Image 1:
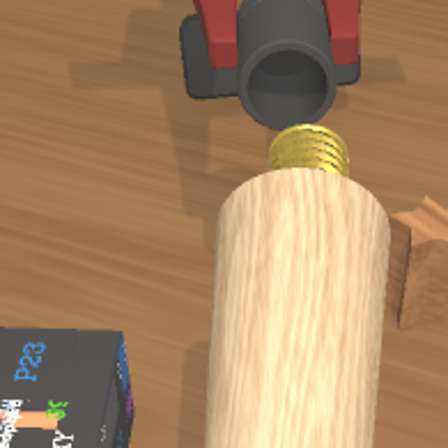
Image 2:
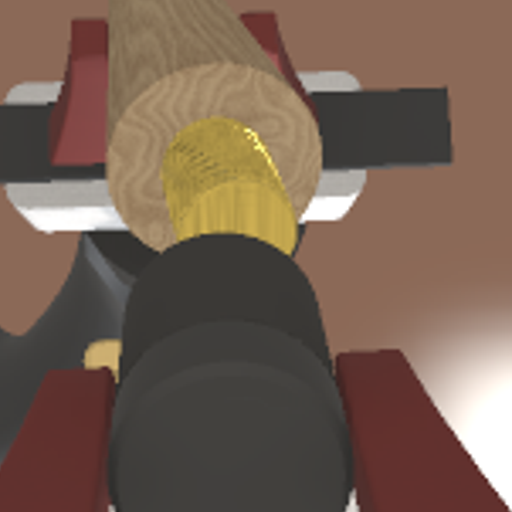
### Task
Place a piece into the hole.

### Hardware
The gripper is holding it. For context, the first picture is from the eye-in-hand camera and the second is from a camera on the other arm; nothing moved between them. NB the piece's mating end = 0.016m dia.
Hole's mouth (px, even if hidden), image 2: (222, 323)
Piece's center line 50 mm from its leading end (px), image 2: (192, 97)
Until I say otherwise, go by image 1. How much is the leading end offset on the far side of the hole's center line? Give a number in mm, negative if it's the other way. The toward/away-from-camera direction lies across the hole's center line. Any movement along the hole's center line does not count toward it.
0.6
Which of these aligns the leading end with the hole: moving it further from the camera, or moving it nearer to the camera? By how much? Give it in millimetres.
Nearer, 0.6 mm
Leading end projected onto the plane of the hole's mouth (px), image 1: (300, 89)
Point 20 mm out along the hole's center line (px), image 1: (292, 135)
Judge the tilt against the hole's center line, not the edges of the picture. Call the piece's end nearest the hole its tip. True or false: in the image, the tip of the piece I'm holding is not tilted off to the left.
True
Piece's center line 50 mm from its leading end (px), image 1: (294, 355)
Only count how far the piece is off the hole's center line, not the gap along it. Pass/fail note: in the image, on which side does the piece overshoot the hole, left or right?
Right
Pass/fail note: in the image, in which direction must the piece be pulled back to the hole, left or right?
Left
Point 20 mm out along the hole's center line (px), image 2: (218, 259)
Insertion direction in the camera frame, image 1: [-0.03, -0.67, 0.74]
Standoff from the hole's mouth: 26.9 mm
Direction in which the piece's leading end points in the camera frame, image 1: [0.07, -0.76, 0.64]
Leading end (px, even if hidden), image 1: (308, 155)
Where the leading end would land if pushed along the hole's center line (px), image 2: (247, 319)
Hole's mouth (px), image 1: (287, 87)
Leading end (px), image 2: (238, 236)
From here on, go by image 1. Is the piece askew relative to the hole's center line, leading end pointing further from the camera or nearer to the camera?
Nearer
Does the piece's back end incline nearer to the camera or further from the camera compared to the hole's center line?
Further
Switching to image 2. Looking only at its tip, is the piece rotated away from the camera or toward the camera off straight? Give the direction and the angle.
Away from the camera, 8°
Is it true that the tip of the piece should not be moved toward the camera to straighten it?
No
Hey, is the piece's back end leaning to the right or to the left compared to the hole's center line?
Left
